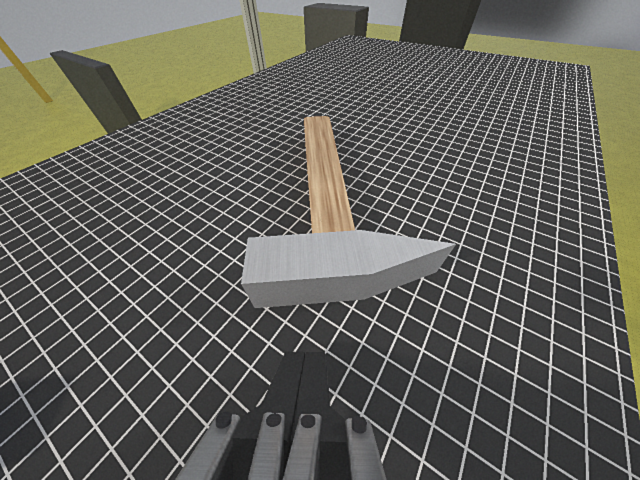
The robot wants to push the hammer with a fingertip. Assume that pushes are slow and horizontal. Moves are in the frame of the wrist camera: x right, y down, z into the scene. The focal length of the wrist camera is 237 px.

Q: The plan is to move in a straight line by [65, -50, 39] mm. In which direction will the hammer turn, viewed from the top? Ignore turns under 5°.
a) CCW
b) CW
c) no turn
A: a

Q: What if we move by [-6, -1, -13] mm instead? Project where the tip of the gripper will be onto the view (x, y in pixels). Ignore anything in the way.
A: [289, 384]
